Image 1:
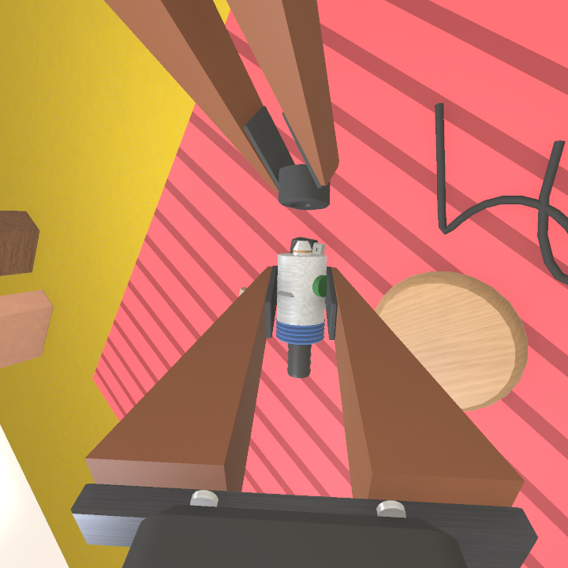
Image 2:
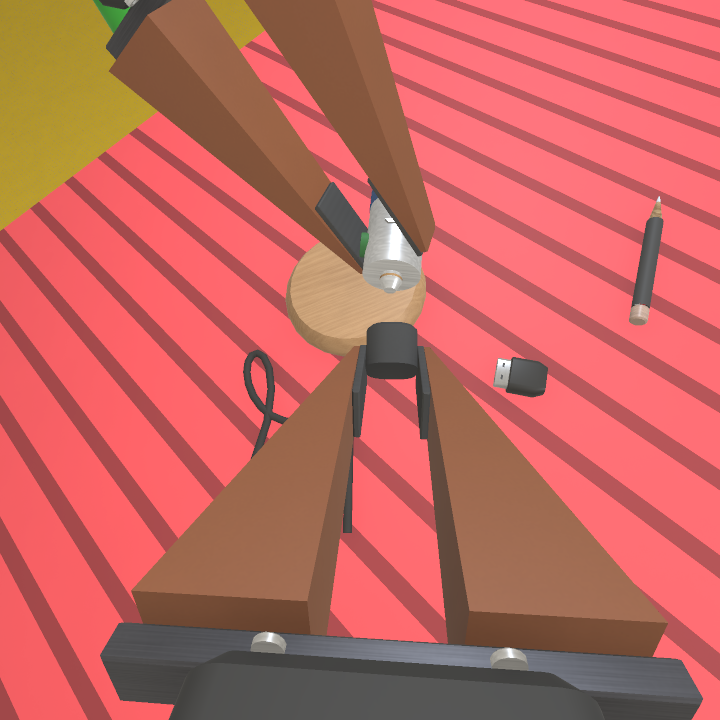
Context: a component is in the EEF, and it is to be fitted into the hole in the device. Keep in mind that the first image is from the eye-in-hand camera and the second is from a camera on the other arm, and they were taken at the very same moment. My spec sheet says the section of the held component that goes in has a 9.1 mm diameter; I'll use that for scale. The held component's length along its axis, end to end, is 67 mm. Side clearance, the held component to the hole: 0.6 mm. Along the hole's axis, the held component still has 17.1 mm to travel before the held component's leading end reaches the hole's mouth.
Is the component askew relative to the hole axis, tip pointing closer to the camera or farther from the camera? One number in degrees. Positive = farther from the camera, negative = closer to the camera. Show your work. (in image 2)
Tip at (389, 290)
30 mm back along its center line: (395, 229)
If it were straight, that would be at (391, 225)
The difference has a component of 3.3 px farther from the camera
At about 1.36 px/mm, that's 3.3 / 1.36 = 2.4 mm
Its back end leans asin(2.4 / 30) = 5° that way, so its tip points closer to the camera
Final answer: -5
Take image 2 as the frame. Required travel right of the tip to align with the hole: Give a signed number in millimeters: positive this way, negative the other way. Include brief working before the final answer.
Tip at (389, 290), hole at (393, 330)
Gap along the axis ≈ 17.1 mm
Pushed straight in, it lands at (389, 330)
Its miss has a component of 4.5 px left
Scale that way ≈ 2.57 px/mm
Offset = 4.5 / 2.57 = 1.8 mm
Final answer: +1.8
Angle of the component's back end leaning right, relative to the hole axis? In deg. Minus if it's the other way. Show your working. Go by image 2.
Tip at (389, 290)
30 mm back along its center line: (395, 229)
If it were straight, that would be at (391, 225)
The difference has a component of 4.8 px right
At about 2.37 px/mm, that's 4.8 / 2.37 = 2.0 mm
Its back end leans asin(2.0 / 30) = 4° that way, so its tip points left
Final answer: +4
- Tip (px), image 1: (302, 240)
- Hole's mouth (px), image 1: (300, 205)
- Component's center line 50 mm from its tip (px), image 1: (299, 341)
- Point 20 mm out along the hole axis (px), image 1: (299, 247)
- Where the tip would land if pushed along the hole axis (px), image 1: (303, 205)
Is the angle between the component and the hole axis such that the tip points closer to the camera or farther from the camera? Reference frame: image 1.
Closer
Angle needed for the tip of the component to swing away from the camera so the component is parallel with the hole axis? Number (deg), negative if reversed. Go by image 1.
+6
